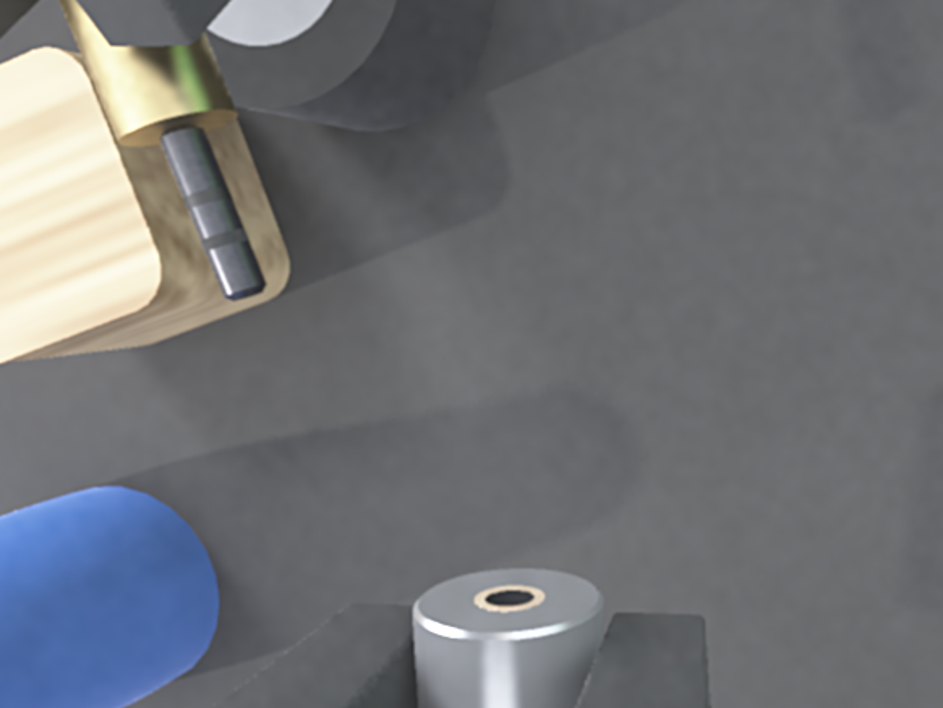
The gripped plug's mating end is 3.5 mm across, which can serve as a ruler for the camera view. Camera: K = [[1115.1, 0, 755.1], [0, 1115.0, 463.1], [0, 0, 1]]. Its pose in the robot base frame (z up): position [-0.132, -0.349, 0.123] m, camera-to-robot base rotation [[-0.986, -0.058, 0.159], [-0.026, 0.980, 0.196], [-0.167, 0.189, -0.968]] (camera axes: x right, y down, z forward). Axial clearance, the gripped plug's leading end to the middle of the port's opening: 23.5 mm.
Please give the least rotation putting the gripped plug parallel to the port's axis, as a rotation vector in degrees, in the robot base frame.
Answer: [1, -1, -19]

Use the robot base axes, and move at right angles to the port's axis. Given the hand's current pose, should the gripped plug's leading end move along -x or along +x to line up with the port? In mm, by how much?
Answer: 23.0 mm -x

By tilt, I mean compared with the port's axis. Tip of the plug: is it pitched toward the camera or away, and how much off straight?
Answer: Toward, 8°

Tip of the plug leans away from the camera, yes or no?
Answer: No

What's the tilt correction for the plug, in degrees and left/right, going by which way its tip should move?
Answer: 17° left

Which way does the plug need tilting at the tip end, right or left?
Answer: Left

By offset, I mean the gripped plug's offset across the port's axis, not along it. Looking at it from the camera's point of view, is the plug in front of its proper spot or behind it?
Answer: behind

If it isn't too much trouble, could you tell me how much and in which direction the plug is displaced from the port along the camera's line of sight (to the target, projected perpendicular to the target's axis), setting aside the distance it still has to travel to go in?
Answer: 13.3 mm away from the camera
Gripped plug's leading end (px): (248,296)
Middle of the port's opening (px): (509,598)
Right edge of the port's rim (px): (534,596)
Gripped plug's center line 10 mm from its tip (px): (199,177)
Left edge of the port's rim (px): (484,600)
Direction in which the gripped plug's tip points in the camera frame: [0.30, 0.93, 0.20]
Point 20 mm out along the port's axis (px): (501,356)
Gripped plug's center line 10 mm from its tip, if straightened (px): (236,171)
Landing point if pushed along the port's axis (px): (272,566)
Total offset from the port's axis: 23.1 mm
